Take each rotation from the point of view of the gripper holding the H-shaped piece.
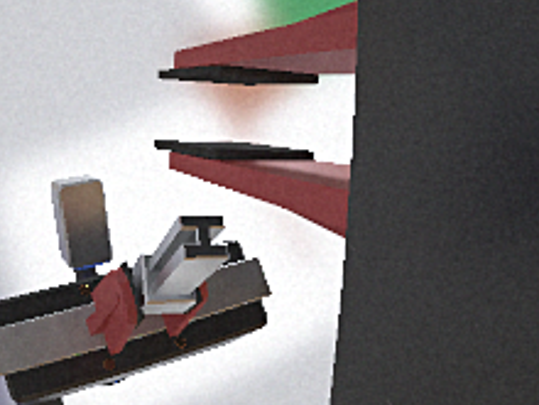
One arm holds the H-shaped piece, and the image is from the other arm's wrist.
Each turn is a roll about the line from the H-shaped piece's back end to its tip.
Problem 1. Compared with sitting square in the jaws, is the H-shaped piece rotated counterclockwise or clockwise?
counterclockwise

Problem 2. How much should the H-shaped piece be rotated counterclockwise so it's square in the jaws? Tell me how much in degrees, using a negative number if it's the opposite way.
-14
